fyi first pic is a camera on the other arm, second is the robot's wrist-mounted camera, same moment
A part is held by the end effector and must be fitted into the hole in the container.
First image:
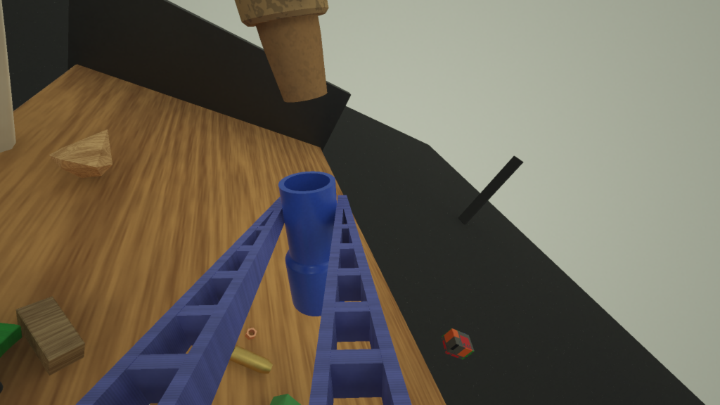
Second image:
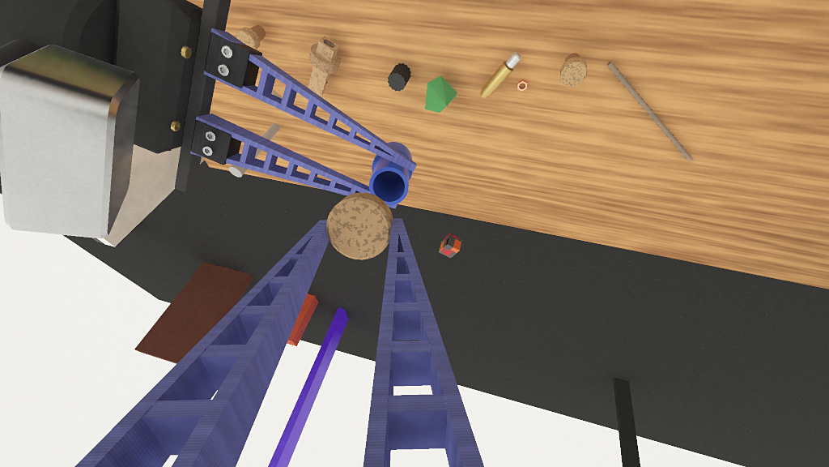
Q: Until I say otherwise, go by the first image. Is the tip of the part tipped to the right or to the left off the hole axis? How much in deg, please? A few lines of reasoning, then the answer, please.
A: Tip at [305, 96]
20 mm back along its center line: [286, 16]
If it were straight, that would be at [297, 16]
The difference has a component of 11.4 px to the left
At about 3.86 px/mm, that's 11.4 / 3.86 = 3.0 mm
Its rear end leans asin(3.0 / 20) = 9° that way, so its tip points to the right
Answer: Right, 9°

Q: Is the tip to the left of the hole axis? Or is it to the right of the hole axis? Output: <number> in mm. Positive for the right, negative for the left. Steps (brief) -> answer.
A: Tip at [305, 96], hole at [307, 181]
Gap along the axis ≈ 30.0 mm
Pushed straight in, it lands at [314, 187]
Its miss has a component of 6.7 px to the right
Scale that way ≈ 2.81 px/mm
Offset = 6.7 / 2.81 = 2.4 mm
Answer: 2.4

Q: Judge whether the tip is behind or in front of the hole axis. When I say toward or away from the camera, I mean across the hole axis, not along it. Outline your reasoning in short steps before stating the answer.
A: The first image: tip at [305, 96], hole at [307, 181]
The second image: tip at [370, 209], hole at [388, 186]
Let g be the gap along the axis, d the offset away from the first image's camera, and s the offset to the right in the first image
s ≈ 2.4 mm
In the first image it looks 25.5 mm out along the axis: 0.92 g + 0.38 d = 25.5
In the second image it looks -5.8 mm across the axis (right is positive): 1.0 d - 0.05 s = -5.8
Solving: g = 30.1 mm, d = -5.7 mm
Answer: In front
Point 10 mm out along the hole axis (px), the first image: [304, 155]
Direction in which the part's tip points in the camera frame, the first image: [0.15, 0.83, 0.54]
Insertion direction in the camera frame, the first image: [0.01, 0.89, 0.46]
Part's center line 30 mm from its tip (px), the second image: [358, 229]
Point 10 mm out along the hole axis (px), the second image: [387, 193]
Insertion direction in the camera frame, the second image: [-0.01, -0.45, 0.89]
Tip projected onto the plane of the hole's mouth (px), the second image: [377, 188]

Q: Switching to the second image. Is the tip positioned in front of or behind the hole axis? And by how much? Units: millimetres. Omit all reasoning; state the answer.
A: Behind, 2.4 mm

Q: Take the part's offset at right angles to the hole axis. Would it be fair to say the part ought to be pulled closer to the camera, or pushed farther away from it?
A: pulled
